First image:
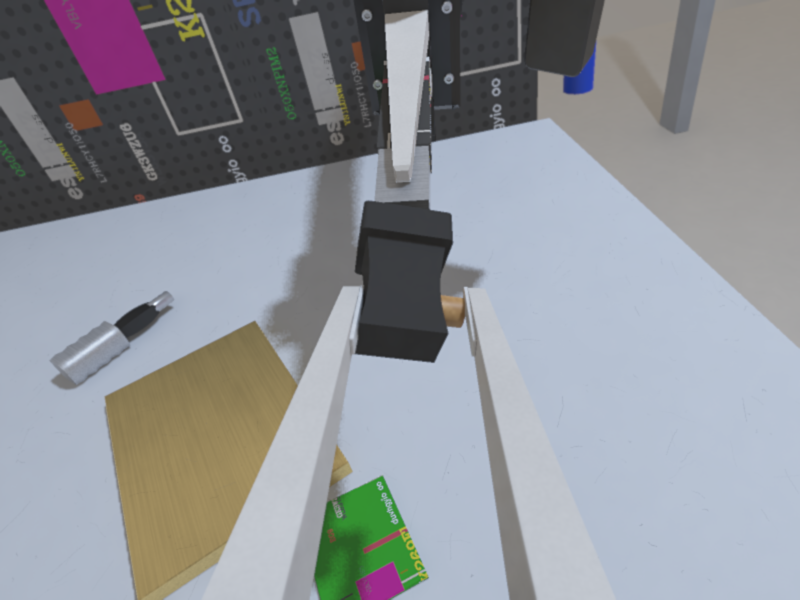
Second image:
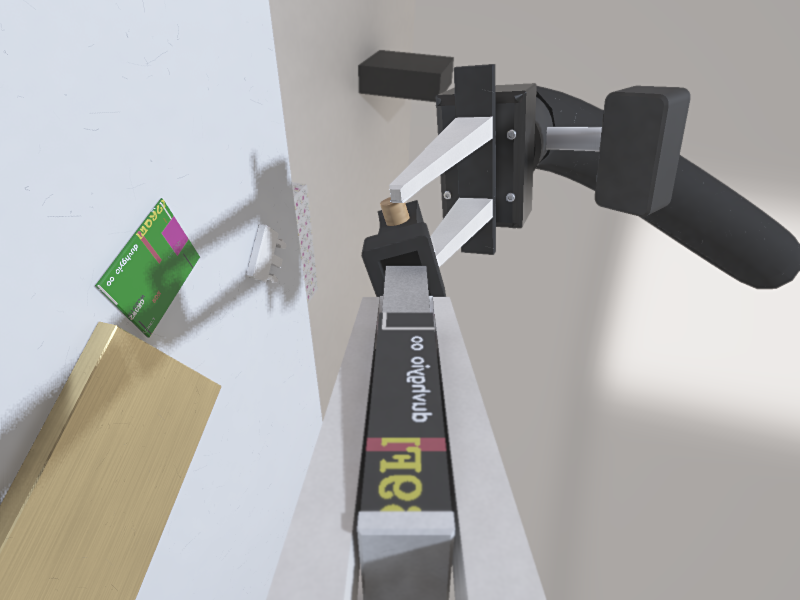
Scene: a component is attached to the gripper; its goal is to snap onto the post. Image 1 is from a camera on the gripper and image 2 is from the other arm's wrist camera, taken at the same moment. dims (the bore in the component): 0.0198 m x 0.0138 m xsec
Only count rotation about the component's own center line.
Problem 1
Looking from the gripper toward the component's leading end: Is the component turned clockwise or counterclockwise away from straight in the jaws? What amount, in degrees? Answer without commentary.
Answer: clockwise, 11°
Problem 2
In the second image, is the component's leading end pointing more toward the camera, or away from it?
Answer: toward
